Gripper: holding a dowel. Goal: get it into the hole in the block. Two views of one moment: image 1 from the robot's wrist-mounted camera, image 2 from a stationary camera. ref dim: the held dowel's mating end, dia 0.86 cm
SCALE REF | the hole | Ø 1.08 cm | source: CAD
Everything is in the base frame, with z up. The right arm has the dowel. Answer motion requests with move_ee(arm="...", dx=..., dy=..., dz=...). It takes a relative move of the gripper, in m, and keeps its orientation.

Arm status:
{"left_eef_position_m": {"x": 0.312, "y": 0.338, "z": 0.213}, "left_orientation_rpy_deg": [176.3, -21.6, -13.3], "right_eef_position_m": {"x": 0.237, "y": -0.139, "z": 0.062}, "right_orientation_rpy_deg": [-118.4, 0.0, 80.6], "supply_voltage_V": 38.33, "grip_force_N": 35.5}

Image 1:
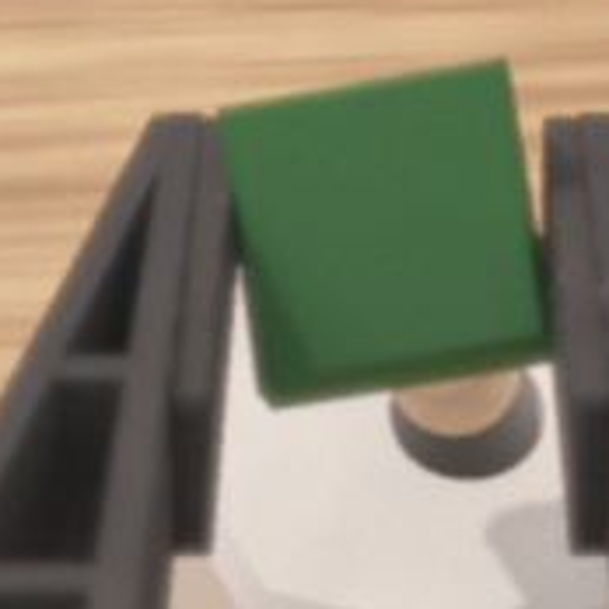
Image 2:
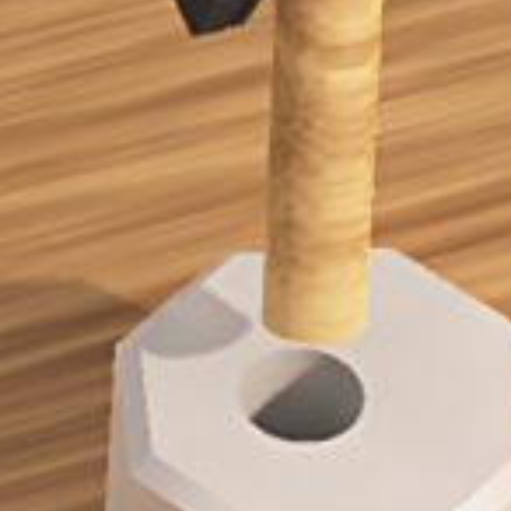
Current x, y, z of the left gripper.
{"x": 0.312, "y": 0.338, "z": 0.213}
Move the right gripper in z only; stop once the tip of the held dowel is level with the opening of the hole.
move_ee(arm="right", dx=0.000, dy=0.000, dz=-0.007)
